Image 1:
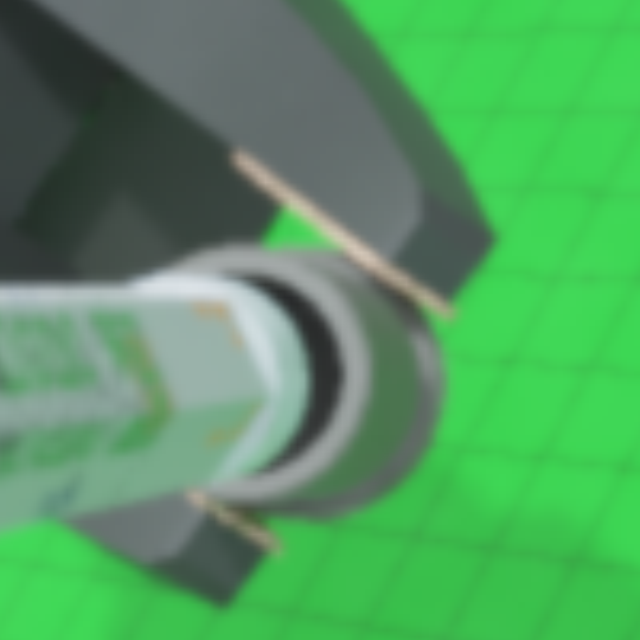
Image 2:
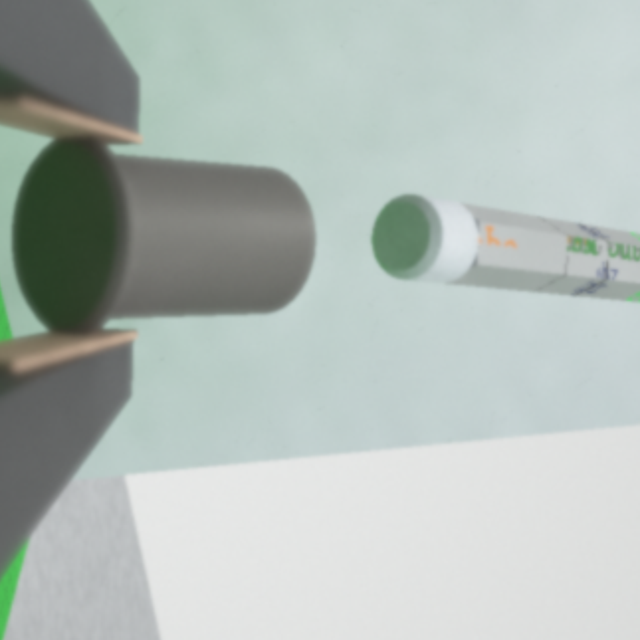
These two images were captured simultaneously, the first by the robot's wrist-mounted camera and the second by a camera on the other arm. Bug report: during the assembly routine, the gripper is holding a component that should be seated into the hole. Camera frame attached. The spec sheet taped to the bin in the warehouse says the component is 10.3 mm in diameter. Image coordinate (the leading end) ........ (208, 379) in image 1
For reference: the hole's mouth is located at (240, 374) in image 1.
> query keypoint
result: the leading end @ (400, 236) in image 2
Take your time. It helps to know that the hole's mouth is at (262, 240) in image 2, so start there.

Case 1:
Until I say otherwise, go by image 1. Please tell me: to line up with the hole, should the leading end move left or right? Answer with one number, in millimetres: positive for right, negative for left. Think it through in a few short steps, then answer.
Leading end at (208, 379), hole at (240, 374)
Gap along the axis ≈ 25.8 mm
Pushed straight in, it lands at (291, 390)
Its miss has a component of 50.8 px right
Scale that way ≈ 17.29 px/mm
Offset = 50.8 / 17.29 = 2.9 mm
=> -2.9
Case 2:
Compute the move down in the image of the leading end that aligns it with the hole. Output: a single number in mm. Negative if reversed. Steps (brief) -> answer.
Leading end at (208, 379), hole at (240, 374)
Gap along the axis ≈ 25.8 mm
Pushed straight in, it lands at (291, 390)
Its miss has a component of 17.0 px down in the image
Scale that way ≈ 17.22 px/mm
Offset = 17.0 / 17.22 = 1.0 mm
=> -1.0
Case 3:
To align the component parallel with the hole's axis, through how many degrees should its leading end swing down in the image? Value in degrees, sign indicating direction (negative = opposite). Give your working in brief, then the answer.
Leading end at (208, 379)
30 mm back along its center line: (49, 397)
If it were straight, that would be at (77, 362)
The difference has a component of 35.0 px down in the image
At about 23.6 px/mm, that's 35.0 / 23.6 = 1.5 mm
Its tail end leans asin(1.5 / 30) = 3° that way, so its leading end points up in the image
=> 3
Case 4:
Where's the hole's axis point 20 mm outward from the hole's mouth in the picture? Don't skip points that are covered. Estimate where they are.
(173, 364)
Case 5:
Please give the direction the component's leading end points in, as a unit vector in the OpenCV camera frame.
[0.38, -0.03, 0.92]
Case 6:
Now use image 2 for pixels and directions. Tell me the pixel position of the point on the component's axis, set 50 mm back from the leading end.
(618, 265)
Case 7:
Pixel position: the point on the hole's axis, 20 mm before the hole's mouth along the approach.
(389, 243)
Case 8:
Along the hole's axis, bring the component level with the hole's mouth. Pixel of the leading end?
(242, 230)
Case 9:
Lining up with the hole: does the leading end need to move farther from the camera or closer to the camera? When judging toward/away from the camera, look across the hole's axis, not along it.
Closer
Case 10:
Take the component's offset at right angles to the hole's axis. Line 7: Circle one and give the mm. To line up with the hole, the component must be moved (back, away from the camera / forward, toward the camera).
Forward, toward the camera, 3.0 mm
